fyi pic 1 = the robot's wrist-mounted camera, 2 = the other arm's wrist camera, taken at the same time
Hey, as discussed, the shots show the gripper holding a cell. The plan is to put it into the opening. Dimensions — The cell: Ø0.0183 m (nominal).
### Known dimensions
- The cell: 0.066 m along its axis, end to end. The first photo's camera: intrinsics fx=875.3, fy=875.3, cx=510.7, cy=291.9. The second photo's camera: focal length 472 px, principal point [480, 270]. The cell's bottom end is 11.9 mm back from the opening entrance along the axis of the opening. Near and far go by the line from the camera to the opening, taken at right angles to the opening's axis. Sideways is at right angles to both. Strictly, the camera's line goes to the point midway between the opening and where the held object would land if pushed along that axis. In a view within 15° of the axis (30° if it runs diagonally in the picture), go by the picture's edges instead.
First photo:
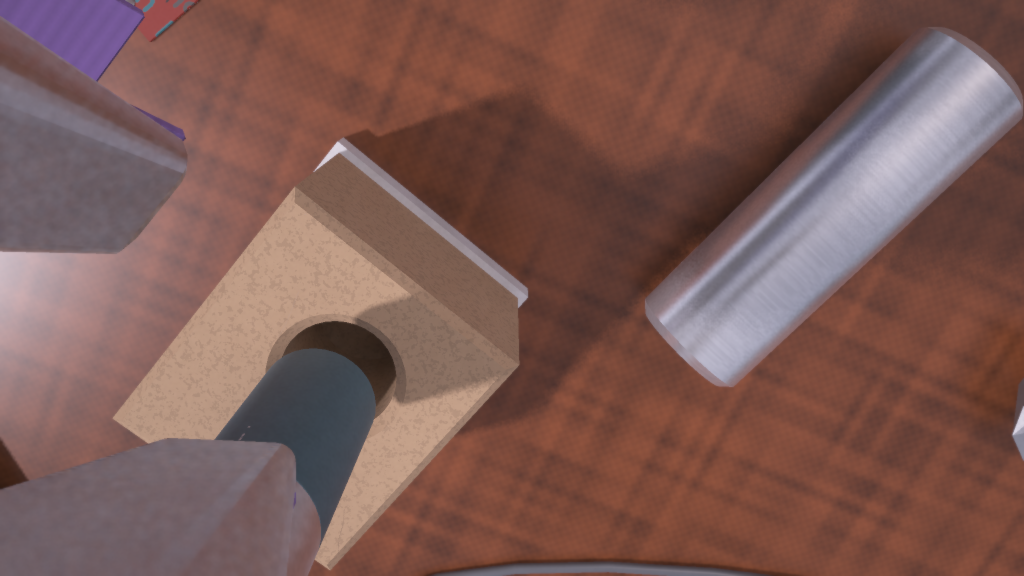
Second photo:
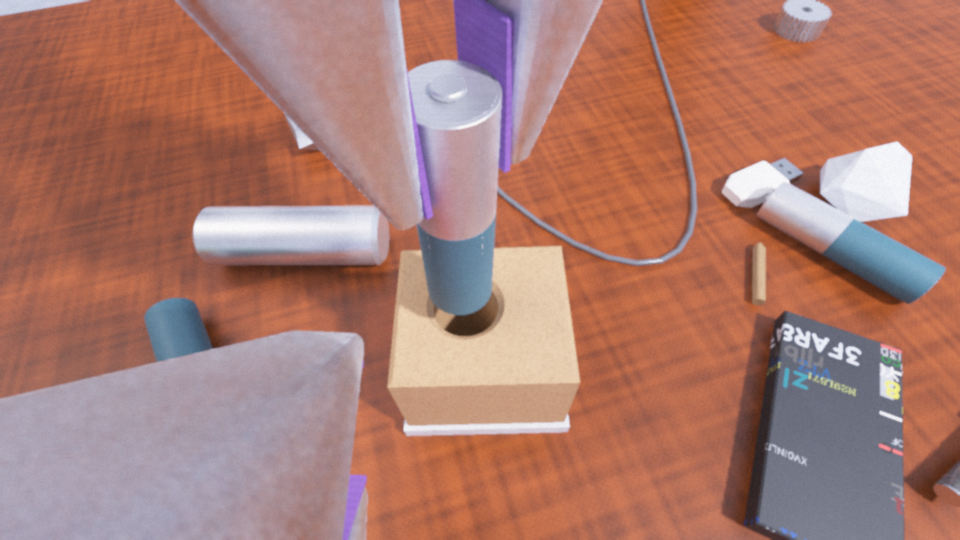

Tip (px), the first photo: [318, 401]
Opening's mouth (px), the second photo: [465, 304]
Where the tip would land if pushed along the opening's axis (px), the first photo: [333, 372]
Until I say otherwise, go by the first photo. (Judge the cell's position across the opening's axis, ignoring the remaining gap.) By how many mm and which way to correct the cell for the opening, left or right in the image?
1.0 mm right
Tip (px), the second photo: [460, 287]
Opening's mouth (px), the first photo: [336, 380]
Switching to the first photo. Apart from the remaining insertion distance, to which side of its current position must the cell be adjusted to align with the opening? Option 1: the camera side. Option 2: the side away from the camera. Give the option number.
2
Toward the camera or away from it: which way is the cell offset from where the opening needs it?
Toward
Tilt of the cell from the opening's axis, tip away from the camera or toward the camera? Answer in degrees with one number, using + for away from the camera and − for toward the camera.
-1.7
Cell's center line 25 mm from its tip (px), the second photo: [456, 234]
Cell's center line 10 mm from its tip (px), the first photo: [301, 430]
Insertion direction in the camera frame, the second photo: [0.03, 0.56, 0.83]
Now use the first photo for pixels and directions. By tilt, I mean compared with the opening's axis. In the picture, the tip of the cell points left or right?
right
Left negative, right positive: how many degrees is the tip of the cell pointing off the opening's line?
1.8°
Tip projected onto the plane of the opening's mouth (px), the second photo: [462, 307]
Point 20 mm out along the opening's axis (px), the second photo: [461, 267]
